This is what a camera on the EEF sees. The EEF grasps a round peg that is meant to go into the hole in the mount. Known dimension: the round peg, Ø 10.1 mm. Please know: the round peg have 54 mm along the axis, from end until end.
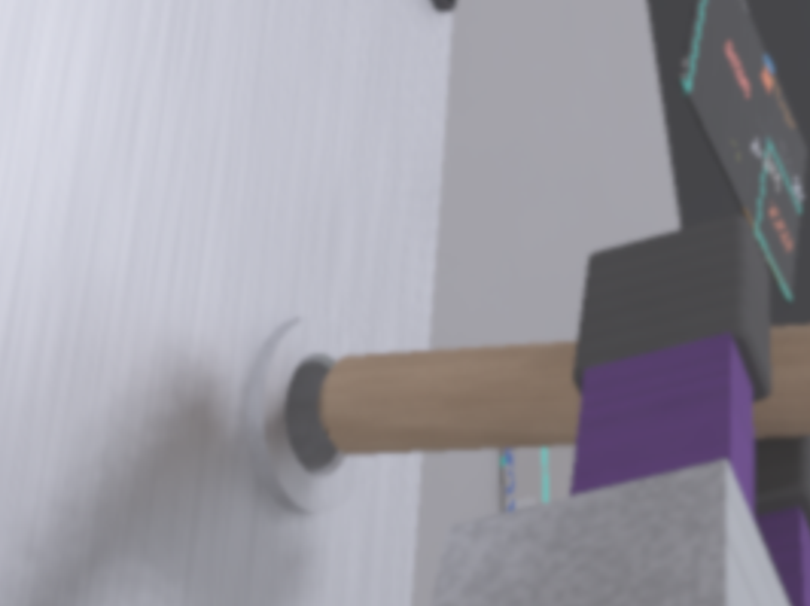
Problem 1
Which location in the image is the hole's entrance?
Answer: (320, 414)

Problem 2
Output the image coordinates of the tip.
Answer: (336, 405)

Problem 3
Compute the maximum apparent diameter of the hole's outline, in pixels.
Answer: 110 px

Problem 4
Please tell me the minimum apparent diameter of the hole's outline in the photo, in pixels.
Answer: 61 px

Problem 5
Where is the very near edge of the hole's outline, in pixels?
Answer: (289, 417)

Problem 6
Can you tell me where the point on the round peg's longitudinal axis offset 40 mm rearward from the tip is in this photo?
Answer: (709, 385)

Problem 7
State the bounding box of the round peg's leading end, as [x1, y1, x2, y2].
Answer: [318, 372, 353, 439]

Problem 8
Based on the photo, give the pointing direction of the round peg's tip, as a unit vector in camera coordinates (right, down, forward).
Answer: [-0.95, 0.09, 0.31]

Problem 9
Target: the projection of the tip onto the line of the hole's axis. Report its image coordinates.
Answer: (332, 413)

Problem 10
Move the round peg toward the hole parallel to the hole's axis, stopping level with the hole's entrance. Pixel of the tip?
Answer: (324, 406)

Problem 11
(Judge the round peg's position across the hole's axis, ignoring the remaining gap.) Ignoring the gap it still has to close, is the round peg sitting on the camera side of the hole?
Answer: No

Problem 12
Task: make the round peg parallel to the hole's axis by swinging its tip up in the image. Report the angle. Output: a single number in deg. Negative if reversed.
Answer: -1
